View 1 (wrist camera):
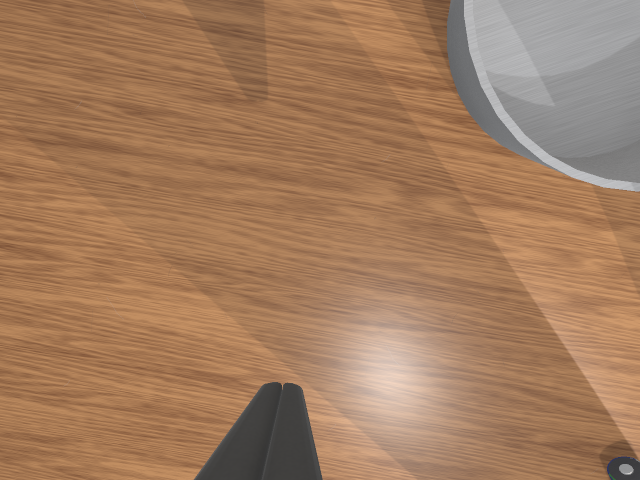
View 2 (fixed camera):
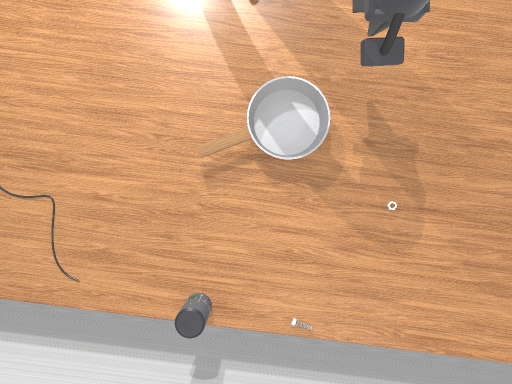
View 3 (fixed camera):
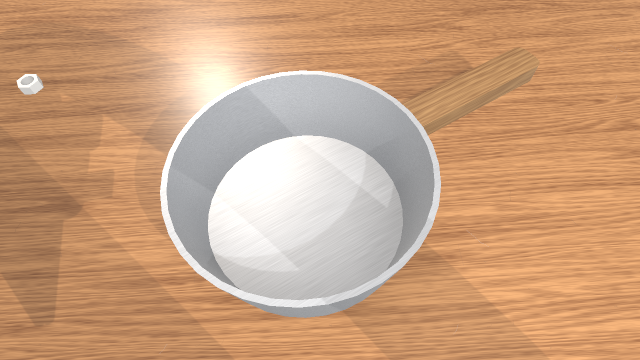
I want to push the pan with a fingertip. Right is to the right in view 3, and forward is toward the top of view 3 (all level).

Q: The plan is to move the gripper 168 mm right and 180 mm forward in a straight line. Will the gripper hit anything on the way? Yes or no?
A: No
